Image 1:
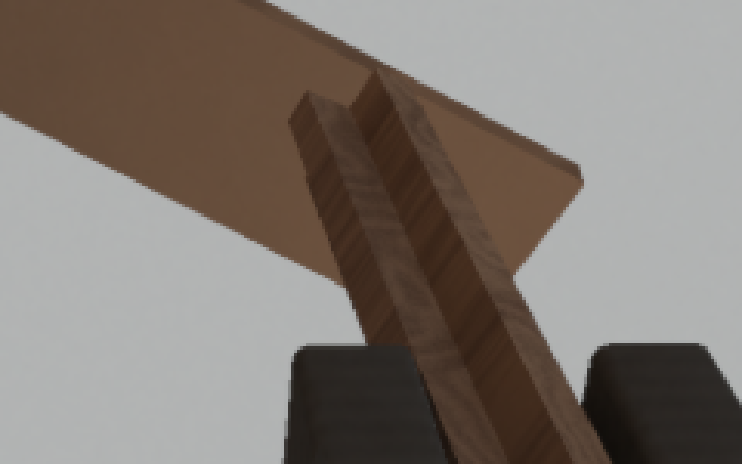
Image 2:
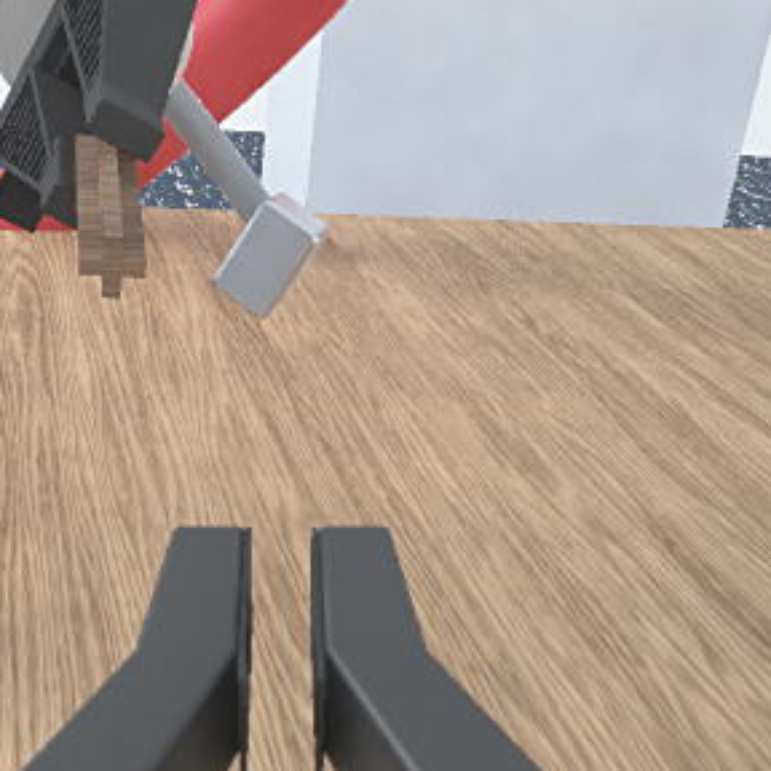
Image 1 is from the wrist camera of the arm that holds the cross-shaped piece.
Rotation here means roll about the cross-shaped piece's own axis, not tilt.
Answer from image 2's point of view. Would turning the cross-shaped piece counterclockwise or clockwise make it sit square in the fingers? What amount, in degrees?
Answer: 26° clockwise
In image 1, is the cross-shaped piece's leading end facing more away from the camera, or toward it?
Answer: Away
